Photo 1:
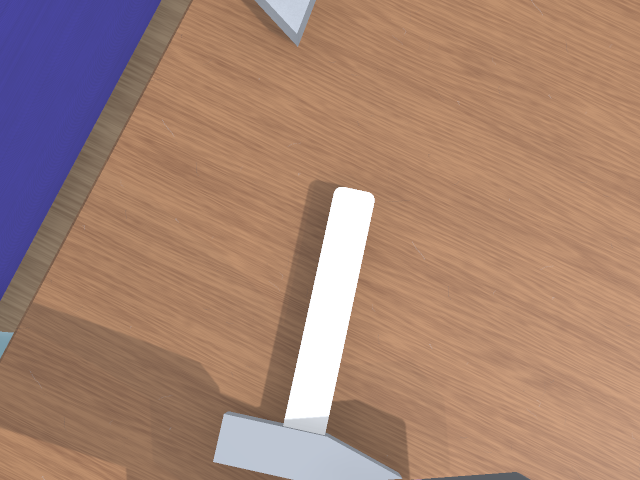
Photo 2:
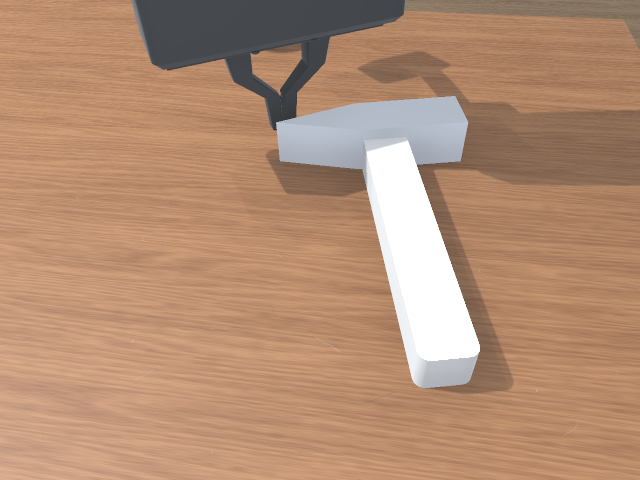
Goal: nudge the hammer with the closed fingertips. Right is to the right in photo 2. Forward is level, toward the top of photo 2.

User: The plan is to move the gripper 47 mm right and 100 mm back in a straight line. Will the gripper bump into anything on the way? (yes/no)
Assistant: yes
